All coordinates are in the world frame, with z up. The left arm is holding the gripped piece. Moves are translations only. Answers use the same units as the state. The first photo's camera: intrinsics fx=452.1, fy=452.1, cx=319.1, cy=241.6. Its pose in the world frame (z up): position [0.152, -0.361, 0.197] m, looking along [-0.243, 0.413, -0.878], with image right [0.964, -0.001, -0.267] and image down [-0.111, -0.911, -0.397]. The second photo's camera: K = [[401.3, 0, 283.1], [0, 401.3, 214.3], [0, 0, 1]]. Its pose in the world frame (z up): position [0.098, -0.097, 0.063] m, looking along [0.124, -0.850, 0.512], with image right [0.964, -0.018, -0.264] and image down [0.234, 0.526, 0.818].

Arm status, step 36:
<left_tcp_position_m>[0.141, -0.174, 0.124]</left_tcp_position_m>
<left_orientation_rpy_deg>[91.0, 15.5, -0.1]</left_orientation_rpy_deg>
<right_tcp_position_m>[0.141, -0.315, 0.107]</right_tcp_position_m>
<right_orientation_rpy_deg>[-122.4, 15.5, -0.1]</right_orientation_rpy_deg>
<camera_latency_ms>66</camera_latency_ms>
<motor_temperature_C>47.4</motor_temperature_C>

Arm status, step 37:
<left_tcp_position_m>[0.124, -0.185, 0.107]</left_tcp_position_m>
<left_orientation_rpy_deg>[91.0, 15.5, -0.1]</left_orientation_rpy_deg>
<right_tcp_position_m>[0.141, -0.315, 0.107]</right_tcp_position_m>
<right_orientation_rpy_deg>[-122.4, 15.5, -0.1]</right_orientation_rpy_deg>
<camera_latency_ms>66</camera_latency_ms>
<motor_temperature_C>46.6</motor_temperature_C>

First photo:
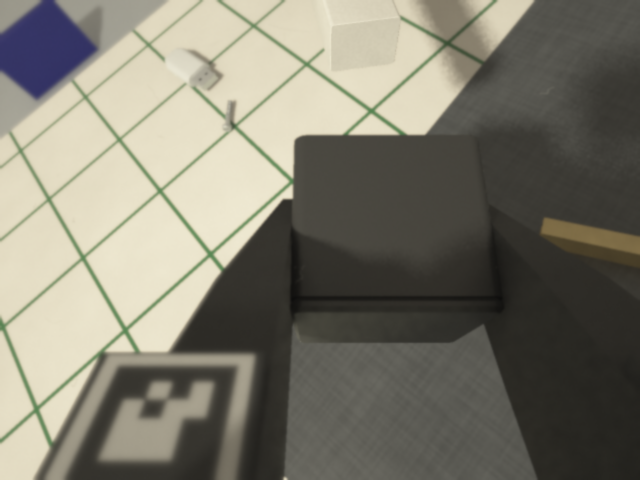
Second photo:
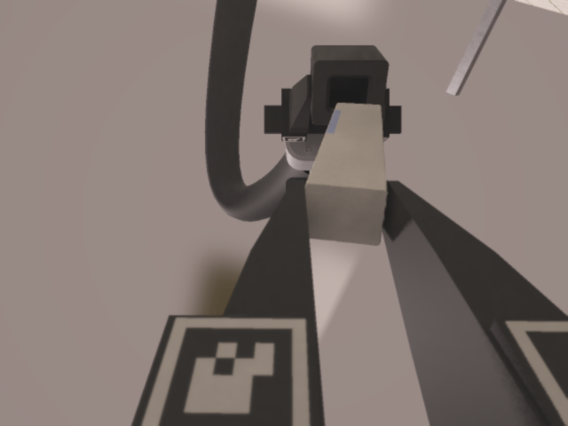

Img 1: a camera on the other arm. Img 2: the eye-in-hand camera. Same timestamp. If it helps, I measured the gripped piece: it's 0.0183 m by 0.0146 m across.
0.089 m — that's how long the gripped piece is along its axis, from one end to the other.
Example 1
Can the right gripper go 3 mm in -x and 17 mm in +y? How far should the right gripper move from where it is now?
[-0.003, 0.017, 0.000]
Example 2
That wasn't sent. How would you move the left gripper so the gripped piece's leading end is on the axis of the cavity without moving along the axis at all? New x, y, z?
[0.126, -0.185, 0.108]
